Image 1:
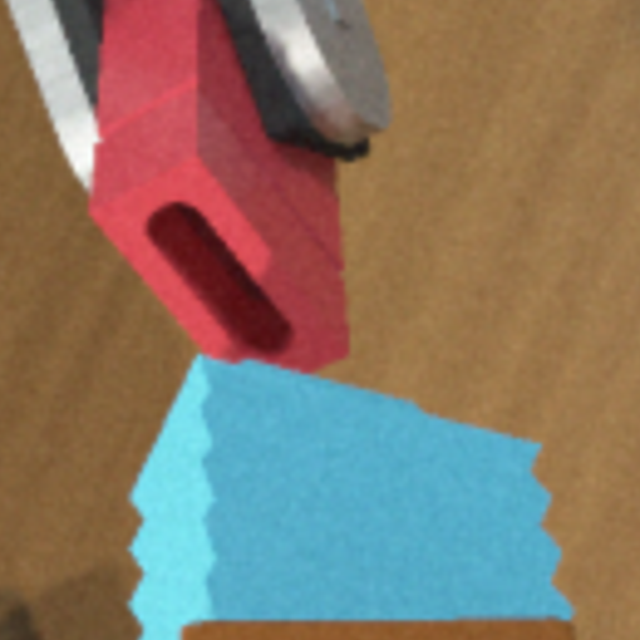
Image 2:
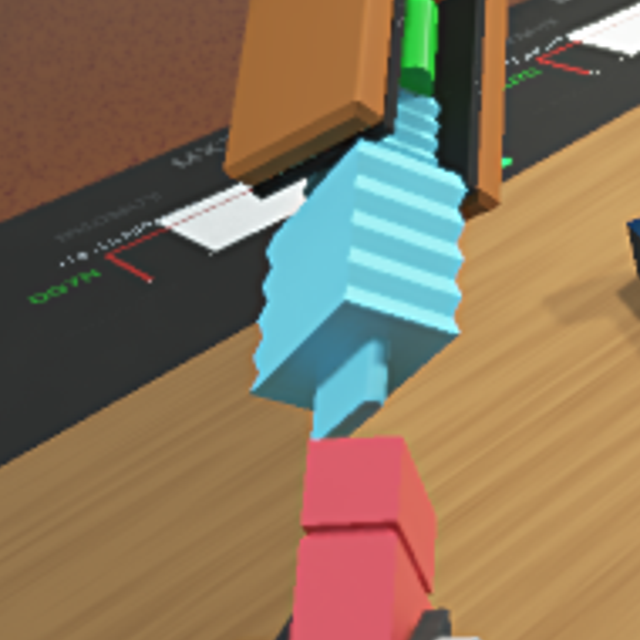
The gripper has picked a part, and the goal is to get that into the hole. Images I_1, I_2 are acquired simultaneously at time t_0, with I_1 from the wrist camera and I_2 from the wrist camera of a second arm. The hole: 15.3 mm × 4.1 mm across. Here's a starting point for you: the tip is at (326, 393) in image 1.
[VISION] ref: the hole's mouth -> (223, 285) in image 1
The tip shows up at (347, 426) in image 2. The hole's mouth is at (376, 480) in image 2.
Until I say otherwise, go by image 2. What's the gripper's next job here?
Swing the part's back end 2° nearer to the camera, pivoting on its tip. Roll it 37° clockwise, as seen from its back end. Move the part 3.1 mm to the right and 6.3 mm nearer to the camera. Then push it straight in.
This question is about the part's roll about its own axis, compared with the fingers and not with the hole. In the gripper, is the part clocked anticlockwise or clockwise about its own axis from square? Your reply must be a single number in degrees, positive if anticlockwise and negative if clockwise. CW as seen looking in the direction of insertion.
-19
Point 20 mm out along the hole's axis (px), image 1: (223, 489)
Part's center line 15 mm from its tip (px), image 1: (342, 562)
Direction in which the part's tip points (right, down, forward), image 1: [-0.02, -0.67, 0.74]
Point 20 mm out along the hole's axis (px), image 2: (388, 299)
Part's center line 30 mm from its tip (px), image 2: (367, 187)
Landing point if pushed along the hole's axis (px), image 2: (341, 504)
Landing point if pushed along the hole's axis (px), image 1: (321, 311)
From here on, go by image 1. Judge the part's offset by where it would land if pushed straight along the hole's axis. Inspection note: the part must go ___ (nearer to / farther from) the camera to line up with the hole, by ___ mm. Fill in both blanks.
Nearer to, 2.5 mm
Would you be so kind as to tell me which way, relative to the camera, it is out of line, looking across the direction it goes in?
Away from the camera
